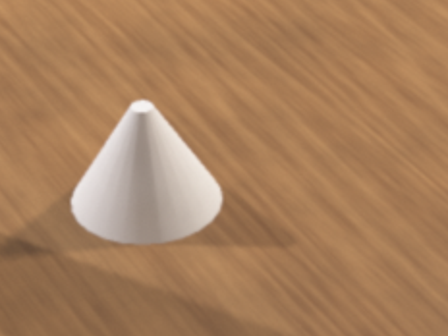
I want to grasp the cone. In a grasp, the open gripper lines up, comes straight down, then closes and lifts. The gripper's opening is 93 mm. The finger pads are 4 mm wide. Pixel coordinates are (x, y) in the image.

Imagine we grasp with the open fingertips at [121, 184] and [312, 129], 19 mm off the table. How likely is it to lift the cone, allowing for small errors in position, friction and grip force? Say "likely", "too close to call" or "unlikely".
unlikely
